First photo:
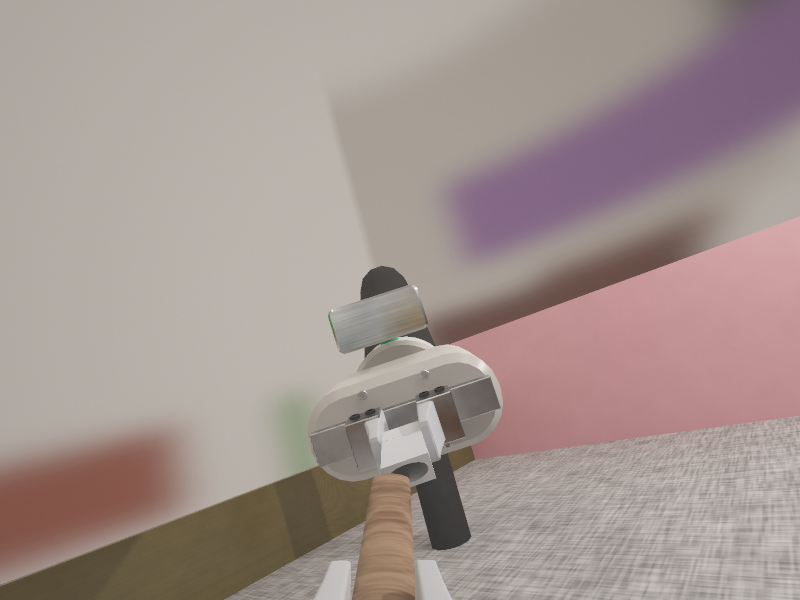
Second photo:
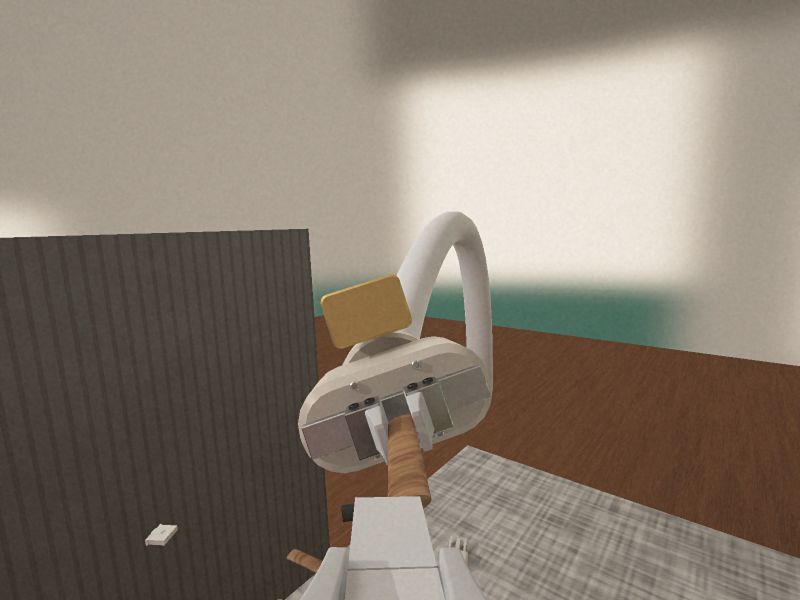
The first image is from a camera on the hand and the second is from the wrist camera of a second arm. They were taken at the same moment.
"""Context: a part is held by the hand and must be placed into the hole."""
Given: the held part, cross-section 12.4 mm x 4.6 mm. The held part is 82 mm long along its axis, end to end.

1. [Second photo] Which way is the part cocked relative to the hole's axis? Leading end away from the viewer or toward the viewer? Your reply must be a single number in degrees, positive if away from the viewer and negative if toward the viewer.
0

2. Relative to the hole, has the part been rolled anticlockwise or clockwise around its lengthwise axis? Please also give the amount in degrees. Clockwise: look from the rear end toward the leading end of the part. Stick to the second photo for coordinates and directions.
clockwise, 19°

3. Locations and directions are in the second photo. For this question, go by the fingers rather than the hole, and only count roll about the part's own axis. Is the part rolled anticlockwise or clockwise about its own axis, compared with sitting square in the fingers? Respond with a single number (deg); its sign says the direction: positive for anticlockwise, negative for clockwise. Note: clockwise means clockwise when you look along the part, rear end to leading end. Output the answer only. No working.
0
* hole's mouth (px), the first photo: [408, 473]
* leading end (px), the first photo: [391, 480]
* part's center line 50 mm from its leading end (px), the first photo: [385, 573]
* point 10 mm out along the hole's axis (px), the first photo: [410, 485]
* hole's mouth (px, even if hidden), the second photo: [387, 514]
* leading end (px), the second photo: [409, 505]
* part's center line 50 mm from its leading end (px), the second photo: [403, 443]
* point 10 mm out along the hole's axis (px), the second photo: [386, 497]
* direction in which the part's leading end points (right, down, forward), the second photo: [0.03, -0.01, -1.00]
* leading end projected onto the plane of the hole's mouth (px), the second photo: [410, 511]
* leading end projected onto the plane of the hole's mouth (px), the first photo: [390, 477]
